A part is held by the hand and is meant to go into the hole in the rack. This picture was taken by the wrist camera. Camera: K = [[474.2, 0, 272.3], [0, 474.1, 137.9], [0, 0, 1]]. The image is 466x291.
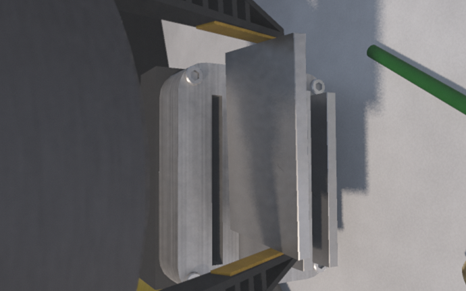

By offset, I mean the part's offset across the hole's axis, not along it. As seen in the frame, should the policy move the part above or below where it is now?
Below
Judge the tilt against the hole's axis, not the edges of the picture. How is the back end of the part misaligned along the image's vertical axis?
Tilted down
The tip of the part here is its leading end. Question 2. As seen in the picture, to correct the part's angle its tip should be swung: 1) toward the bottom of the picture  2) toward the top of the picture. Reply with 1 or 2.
1
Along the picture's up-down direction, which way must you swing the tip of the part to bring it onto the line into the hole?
Downward
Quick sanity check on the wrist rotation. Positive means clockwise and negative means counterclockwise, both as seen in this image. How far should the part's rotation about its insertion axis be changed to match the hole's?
4°
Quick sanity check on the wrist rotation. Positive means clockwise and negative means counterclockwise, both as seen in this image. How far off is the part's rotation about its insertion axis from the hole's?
-4°
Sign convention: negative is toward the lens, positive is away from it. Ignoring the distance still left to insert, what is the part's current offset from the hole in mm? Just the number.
1.4
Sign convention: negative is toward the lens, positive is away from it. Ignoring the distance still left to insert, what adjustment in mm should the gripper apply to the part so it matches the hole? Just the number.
-1.4
